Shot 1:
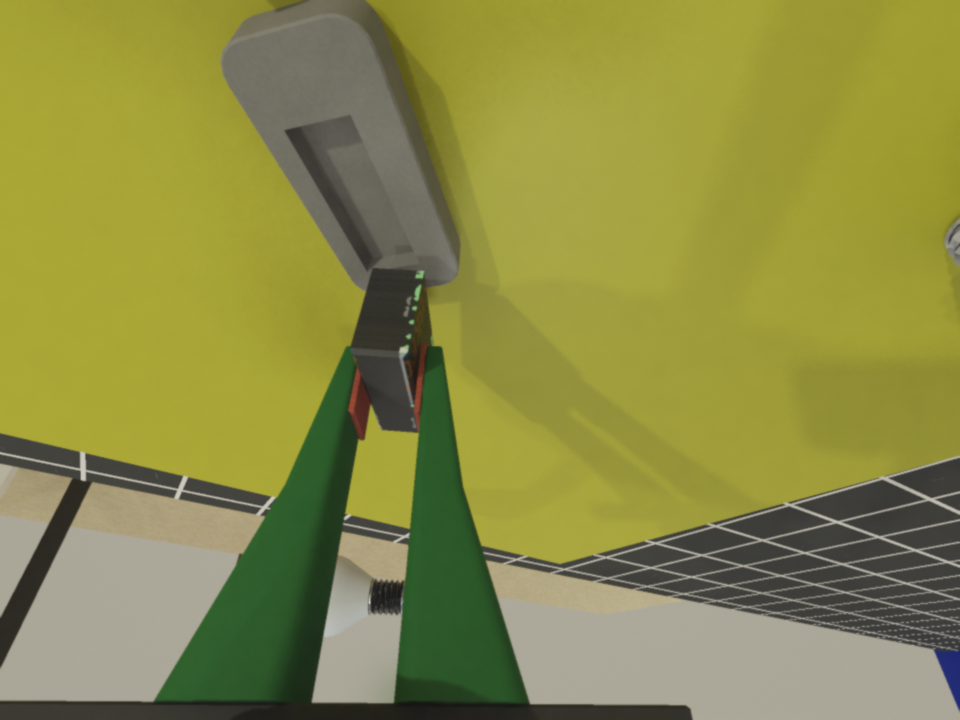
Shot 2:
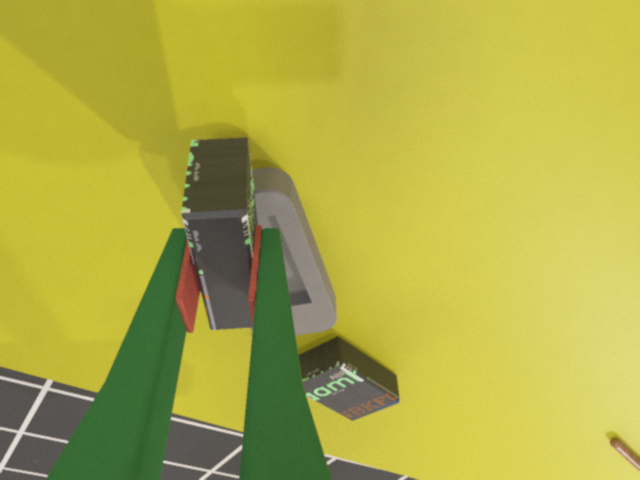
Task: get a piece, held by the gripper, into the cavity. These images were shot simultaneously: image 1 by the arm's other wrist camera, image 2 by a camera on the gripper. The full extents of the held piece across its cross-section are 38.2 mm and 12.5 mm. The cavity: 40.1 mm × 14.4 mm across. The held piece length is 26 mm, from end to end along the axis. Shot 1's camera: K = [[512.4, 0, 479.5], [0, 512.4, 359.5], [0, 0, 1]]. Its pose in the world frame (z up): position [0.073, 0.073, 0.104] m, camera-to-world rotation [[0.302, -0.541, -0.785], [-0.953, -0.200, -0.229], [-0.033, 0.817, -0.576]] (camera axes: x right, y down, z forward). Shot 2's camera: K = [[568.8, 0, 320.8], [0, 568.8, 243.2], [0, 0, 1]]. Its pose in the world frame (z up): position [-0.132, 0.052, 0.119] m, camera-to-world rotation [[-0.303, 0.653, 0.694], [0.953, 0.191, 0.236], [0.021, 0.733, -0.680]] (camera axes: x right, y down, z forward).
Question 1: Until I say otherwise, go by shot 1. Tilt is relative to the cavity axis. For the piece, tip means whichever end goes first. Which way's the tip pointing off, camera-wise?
Toward the camera.

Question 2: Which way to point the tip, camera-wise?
Away from the camera.

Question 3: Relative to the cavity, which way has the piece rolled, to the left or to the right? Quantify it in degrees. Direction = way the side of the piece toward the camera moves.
14 deg right

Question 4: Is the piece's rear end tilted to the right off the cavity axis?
No

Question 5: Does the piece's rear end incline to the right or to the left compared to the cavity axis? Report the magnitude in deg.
3 deg left

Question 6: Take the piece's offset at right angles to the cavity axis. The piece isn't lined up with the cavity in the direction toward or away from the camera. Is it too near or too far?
Too far

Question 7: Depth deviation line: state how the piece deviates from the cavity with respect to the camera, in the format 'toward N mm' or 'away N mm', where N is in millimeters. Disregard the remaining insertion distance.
away 28.6 mm
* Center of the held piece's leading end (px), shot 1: [408, 316]
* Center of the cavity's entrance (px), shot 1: [360, 205]
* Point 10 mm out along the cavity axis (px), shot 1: [352, 235]
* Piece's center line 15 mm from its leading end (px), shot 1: [398, 362]
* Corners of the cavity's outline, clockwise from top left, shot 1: [283, 130], [350, 114], [419, 263], [367, 272]
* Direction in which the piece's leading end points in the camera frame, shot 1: [0.09, -0.82, 0.56]
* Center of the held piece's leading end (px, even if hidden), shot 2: [230, 200]
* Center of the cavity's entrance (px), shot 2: [271, 267]
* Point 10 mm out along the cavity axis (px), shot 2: [270, 293]
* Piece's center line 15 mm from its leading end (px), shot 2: [227, 244]
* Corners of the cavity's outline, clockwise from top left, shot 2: [224, 225], [274, 215], [312, 302], [268, 309]
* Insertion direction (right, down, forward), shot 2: [-0.02, -0.73, 0.68]
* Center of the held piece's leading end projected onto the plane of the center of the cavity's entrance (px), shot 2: [232, 185]
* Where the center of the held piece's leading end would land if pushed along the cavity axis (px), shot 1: [410, 301]
